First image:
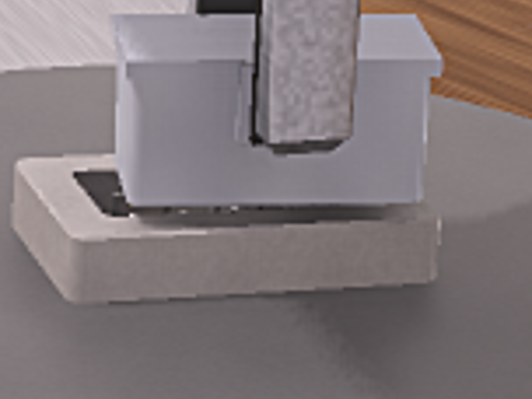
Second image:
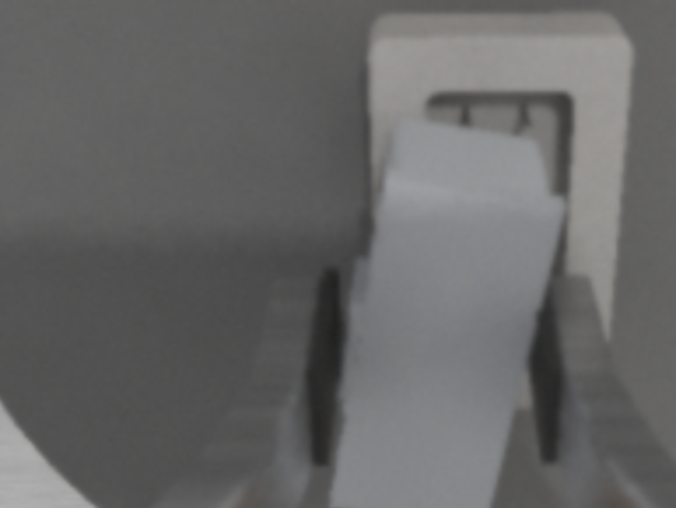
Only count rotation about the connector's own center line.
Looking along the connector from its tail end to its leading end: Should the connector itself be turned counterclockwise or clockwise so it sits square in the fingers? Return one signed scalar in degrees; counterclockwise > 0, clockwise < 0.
10.4
